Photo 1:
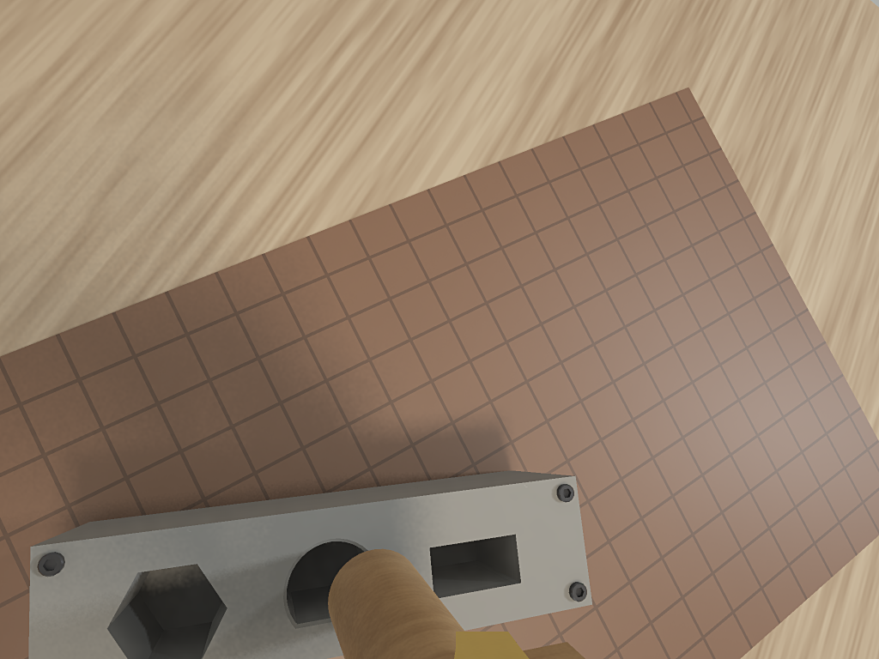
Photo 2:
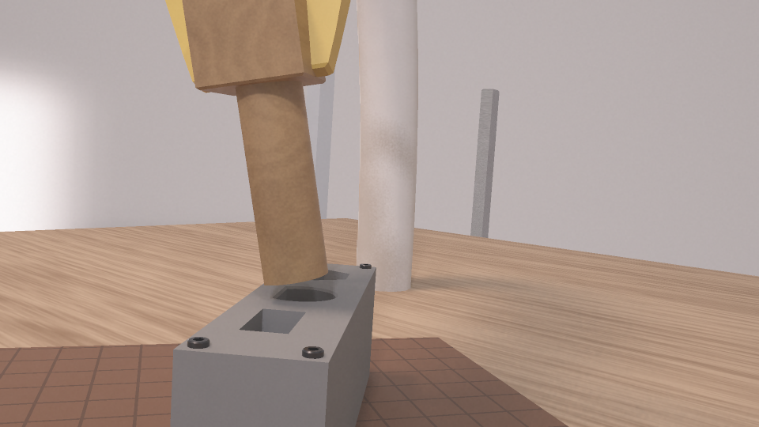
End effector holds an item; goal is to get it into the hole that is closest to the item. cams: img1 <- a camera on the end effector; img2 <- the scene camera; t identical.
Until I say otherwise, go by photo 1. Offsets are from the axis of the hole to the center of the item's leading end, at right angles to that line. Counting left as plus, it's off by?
-12 mm
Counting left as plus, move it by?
12 mm
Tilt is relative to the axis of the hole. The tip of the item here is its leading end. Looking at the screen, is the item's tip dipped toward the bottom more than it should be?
No
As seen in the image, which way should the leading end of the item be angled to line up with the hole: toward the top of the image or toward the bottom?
bottom
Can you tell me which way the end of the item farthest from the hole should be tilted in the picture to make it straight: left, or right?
Left
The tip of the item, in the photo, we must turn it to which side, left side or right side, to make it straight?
right
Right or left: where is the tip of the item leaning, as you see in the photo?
left
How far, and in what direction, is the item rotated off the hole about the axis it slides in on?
2 degrees clockwise
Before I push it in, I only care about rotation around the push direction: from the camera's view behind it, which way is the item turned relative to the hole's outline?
Clockwise
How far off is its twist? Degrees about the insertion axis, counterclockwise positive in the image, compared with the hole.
-2
